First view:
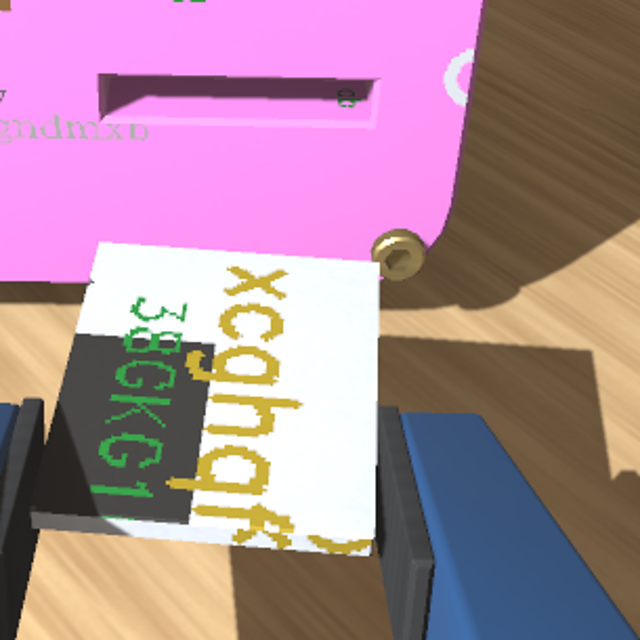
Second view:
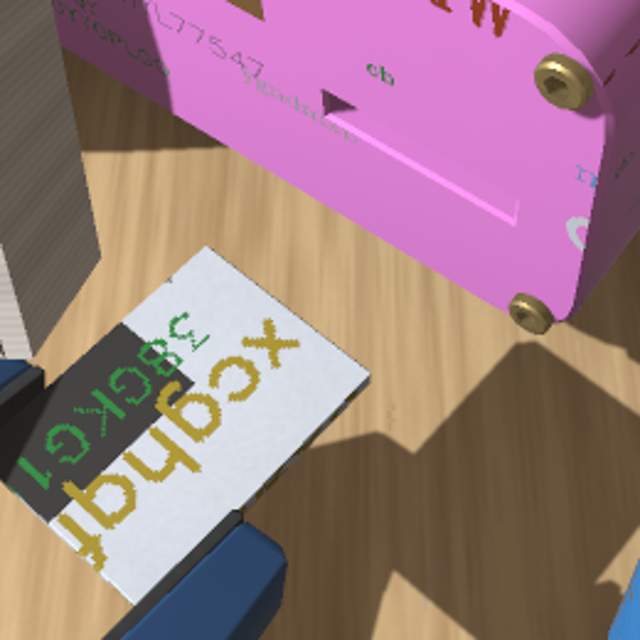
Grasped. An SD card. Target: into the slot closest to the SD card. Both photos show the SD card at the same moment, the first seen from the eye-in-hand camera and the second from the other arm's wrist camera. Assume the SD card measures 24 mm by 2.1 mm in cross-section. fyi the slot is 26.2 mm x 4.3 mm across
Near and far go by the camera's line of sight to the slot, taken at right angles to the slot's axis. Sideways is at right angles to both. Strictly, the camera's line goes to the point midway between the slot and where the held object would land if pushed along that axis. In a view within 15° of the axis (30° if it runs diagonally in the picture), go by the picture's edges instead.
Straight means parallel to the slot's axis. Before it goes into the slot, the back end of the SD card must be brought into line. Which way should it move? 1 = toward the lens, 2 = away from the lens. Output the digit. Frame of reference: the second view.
1

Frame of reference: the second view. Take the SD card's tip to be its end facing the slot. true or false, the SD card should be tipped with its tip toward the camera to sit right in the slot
false

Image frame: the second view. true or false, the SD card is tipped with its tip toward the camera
true

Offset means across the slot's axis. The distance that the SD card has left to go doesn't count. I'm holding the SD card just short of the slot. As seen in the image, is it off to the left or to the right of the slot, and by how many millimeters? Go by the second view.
To the right, 0.8 mm

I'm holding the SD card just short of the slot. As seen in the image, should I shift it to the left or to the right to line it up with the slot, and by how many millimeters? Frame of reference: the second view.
To the left, 0.8 mm

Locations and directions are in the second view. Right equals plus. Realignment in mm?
-0.8 mm

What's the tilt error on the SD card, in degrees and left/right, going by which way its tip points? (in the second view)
4° right

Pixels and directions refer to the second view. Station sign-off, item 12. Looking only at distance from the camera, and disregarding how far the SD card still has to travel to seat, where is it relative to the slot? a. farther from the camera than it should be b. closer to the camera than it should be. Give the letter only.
a
